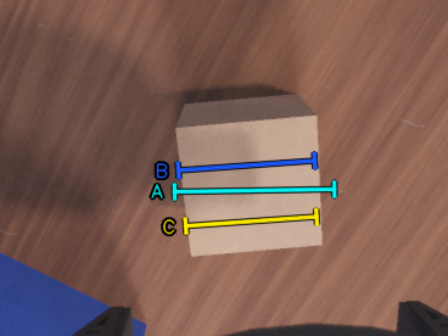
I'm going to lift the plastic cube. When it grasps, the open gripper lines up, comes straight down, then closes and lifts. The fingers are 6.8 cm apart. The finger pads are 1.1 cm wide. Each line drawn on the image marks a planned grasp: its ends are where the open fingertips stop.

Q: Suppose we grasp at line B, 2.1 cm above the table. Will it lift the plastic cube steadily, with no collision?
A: Yes
